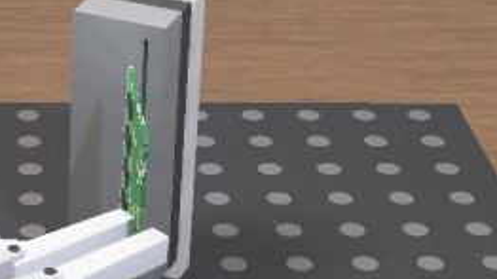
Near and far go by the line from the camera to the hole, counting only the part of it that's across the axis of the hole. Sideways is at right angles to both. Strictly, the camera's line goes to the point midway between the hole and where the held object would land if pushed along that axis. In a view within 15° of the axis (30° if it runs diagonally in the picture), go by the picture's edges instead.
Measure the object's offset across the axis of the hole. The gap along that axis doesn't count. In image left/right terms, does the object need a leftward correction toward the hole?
Yes
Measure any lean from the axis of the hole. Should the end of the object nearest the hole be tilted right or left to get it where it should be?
right
